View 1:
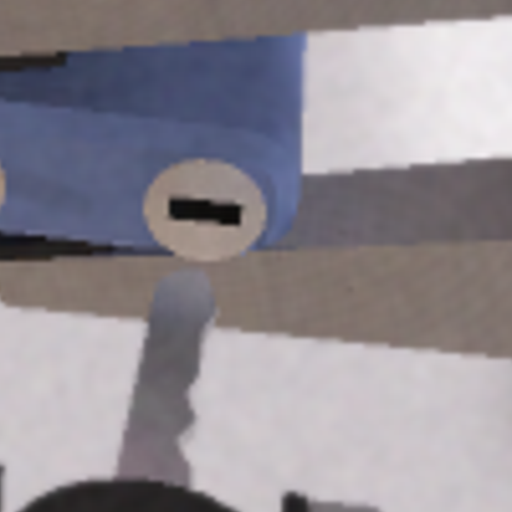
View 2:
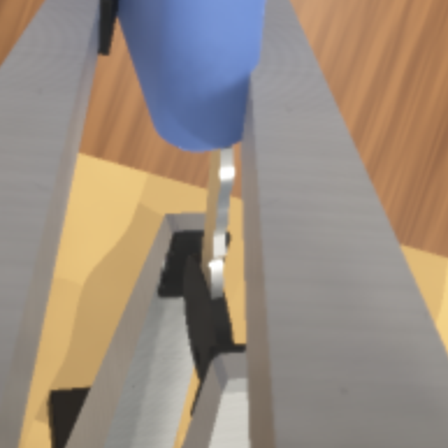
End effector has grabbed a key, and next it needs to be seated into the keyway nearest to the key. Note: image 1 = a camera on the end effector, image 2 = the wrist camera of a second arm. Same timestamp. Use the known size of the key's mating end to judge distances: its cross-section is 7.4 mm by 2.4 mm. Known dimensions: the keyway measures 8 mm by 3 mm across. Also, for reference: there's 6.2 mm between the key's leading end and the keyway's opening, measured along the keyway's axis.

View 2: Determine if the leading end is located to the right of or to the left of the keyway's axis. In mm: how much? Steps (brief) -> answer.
Leading end at (224, 144), keyway at (203, 120)
Gap along the axis ≈ 6.2 mm
Pushed straight in, it lands at (227, 115)
Its miss has a component of 23.8 px to the right
Scale that way ≈ 5.69 px/mm
Offset = 23.8 / 5.69 = 4.2 mm
Final answer: Right, 4.2 mm
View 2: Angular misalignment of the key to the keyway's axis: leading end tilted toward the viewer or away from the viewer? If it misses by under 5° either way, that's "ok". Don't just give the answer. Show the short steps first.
Leading end at (224, 144)
50 mm back along its center line: (206, 338)
If it were straight, that would be at (207, 349)
The difference has a component of 9.8 px away from the viewer
At about 4.55 px/mm, that's 9.8 / 4.55 = 2.2 mm
Its rear end leans asin(2.2 / 50) = 3° that way, so its leading end points toward the viewer
Final answer: ok
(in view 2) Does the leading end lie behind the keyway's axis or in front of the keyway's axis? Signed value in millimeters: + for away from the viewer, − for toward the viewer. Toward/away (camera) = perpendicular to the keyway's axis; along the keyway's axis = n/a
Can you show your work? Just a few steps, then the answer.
View 2: leading end at (224, 144), keyway at (203, 120)
View 1: leading end at (193, 277), keyway at (204, 211)
Let g be the gap along the axis, d the offset away from view 2's camera, and s the offset to the right in view 2
s ≈ 4.2 mm
In view 2 it looks 3.8 mm out along the axis: 0.79 g - 0.62 d + 0.01 s = 3.8
In view 1 it looks -0.3 mm across the axis (right is positive): -0.94 d + 0.34 s = -0.3
Solving: g = 6.2 mm, d = 1.8 mm
Final answer: 1.8
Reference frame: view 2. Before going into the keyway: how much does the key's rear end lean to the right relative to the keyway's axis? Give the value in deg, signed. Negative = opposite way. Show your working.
Leading end at (224, 144)
50 mm back along its center line: (206, 338)
If it were straight, that would be at (207, 349)
The difference has a component of 1.4 px to the left
At about 4.97 px/mm, that's 1.4 / 4.97 = 0.3 mm
Its rear end leans asin(0.3 / 50) = 0° that way
Final answer: 0
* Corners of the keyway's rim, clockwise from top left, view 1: (169, 195), (242, 204), (239, 226), (167, 217)
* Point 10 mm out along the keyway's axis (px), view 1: (198, 264)
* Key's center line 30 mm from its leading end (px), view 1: (157, 466)
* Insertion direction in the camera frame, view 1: [0.07, -0.58, 0.81]
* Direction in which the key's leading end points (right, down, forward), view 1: [0.11, -0.59, 0.80]
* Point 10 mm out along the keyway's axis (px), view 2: (199, 166)
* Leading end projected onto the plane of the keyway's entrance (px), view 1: (198, 244)
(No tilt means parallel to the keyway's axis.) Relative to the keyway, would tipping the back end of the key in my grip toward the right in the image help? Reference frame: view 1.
Yes
